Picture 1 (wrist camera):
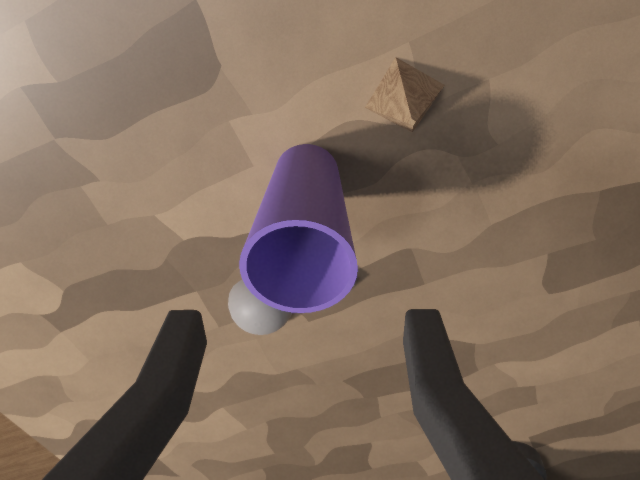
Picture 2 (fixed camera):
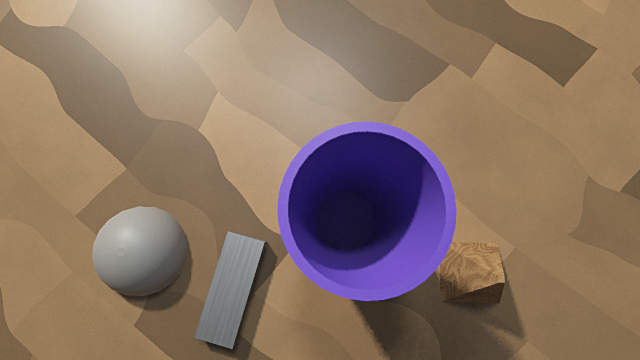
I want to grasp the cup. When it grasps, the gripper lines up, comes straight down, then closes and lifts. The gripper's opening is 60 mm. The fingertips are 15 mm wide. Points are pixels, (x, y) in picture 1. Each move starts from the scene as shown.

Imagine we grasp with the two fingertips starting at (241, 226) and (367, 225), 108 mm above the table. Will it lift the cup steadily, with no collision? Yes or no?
No

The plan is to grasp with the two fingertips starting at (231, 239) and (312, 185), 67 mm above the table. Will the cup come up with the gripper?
No
